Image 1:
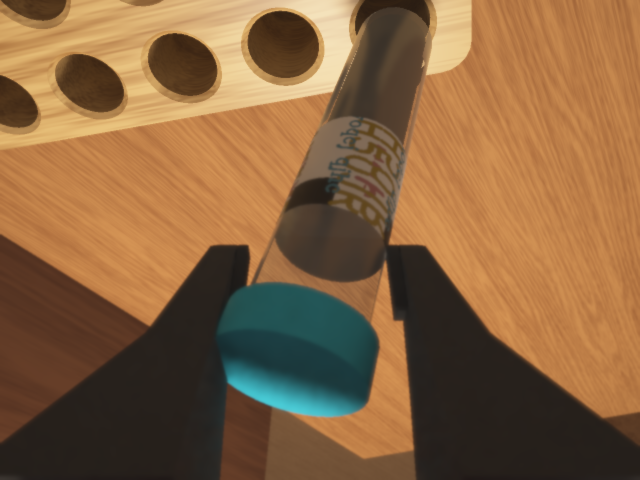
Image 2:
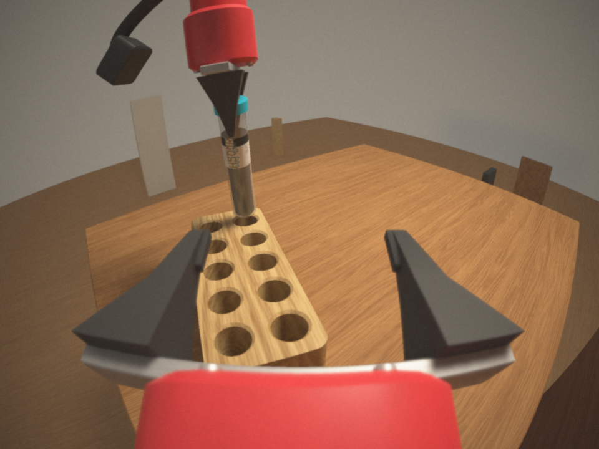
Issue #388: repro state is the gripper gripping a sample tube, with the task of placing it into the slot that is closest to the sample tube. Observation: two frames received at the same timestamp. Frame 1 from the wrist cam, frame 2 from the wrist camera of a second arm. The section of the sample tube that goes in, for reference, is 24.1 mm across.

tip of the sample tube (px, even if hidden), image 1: [394, 43]
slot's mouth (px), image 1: [392, 27]
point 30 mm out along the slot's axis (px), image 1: [398, 76]
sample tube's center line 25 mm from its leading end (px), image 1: [381, 84]
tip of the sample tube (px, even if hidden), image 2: [244, 210]
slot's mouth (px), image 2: [245, 219]
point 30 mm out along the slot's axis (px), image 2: [242, 193]
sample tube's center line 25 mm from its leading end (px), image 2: [241, 191]
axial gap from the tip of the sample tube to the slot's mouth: 10.3 mm
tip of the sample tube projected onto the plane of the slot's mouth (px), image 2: [245, 219]
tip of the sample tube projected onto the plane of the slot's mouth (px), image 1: [392, 28]
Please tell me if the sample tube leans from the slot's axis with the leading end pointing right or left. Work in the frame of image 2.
right
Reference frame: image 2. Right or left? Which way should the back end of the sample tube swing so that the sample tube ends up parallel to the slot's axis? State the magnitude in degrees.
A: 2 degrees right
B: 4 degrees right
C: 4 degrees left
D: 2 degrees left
A
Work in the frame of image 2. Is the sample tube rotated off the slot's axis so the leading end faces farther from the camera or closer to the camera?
farther
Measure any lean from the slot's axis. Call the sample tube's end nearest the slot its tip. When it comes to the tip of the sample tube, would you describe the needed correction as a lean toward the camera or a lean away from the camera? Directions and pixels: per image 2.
Toward
